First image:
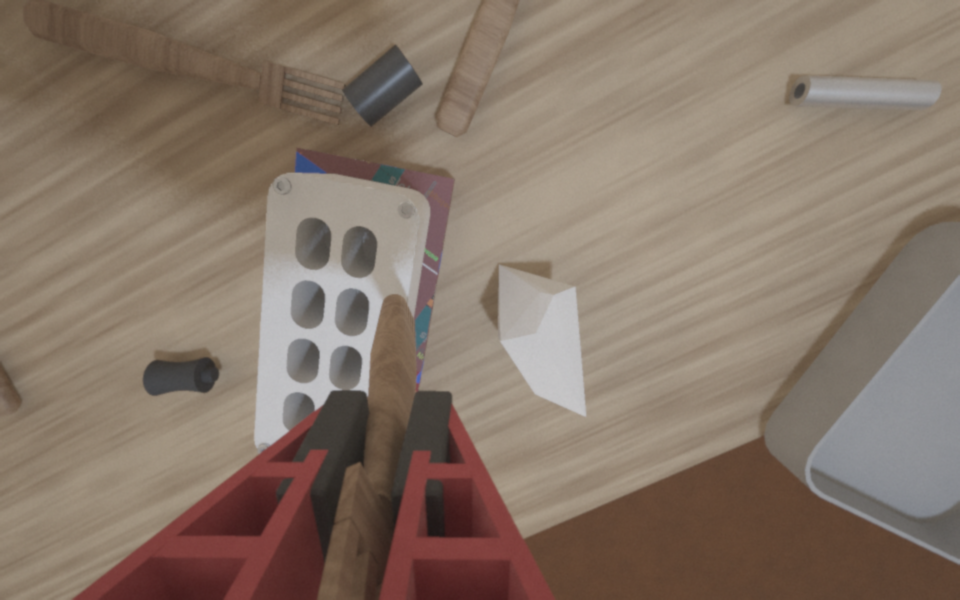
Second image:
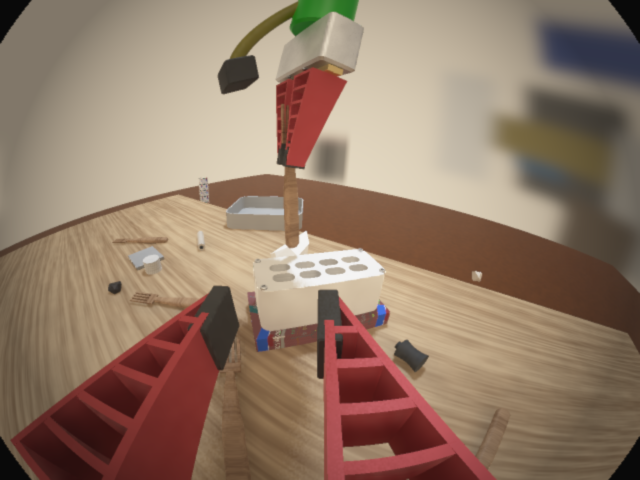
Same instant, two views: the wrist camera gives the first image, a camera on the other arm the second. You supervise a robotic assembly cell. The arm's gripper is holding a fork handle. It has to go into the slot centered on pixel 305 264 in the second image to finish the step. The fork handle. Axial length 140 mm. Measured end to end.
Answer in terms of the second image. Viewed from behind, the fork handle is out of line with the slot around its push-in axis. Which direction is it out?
Counterclockwise
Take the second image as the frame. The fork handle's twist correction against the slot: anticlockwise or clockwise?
The twist correction is clockwise.
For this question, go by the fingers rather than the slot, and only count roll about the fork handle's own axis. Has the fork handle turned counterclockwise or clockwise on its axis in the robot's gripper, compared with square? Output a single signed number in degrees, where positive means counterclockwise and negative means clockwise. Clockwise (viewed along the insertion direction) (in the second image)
+20.7
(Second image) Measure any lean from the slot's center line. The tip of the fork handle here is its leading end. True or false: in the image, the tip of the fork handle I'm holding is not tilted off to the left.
True
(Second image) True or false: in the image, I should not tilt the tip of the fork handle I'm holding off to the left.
False
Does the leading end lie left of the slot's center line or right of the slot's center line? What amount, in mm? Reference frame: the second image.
left, 12.5 mm
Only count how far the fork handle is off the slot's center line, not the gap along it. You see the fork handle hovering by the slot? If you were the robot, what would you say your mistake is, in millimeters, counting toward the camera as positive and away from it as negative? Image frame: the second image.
-16.7 mm
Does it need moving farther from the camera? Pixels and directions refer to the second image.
No.
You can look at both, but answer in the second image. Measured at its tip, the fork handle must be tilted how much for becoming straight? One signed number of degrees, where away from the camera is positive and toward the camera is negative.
+6.6°
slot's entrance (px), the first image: (352, 312)
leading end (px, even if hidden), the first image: (398, 311)
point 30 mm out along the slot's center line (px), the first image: (328, 340)
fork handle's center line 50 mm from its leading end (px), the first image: (393, 366)
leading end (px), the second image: (292, 247)
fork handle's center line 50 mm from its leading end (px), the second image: (290, 197)
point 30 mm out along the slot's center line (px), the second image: (306, 236)
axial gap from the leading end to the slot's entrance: 10.6 mm
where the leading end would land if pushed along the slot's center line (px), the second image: (292, 256)
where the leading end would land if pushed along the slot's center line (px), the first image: (403, 303)
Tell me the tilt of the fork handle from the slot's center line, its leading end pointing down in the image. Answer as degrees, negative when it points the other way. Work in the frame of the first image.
+0.5
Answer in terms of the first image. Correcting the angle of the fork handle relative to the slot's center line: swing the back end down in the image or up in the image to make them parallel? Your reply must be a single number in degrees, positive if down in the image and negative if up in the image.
+0.5
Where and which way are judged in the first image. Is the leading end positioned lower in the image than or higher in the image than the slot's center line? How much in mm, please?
higher, 3.7 mm
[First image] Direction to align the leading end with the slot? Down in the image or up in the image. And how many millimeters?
down, 3.7 mm
